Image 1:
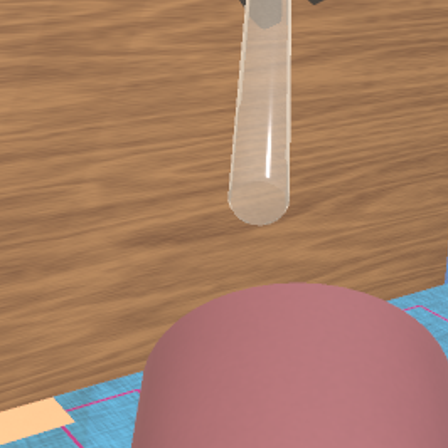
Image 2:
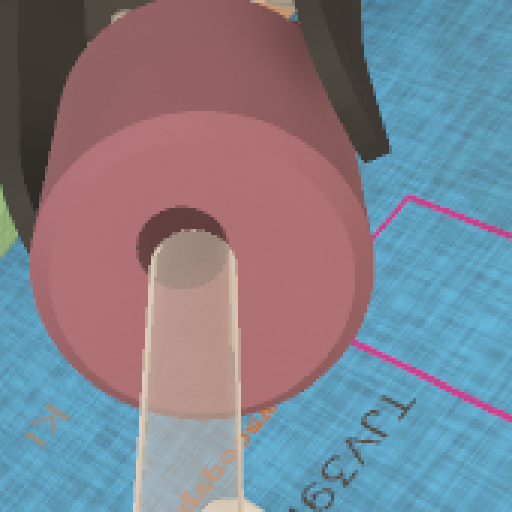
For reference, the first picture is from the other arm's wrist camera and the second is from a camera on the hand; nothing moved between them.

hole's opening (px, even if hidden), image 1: (298, 357)
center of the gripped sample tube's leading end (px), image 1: (258, 203)
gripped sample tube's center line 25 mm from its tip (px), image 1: (263, 104)
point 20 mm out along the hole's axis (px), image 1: (298, 252)
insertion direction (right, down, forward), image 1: [0.01, 0.65, -0.76]
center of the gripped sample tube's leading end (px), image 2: (193, 264)
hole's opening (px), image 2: (182, 248)
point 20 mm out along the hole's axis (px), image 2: (179, 339)
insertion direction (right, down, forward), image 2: [-0.03, -0.48, 0.87]
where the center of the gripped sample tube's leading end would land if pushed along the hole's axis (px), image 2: (195, 173)
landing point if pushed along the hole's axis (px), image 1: (253, 314)
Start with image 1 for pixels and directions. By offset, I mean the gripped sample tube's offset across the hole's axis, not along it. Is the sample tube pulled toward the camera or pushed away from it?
pulled
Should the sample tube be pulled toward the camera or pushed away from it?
pushed
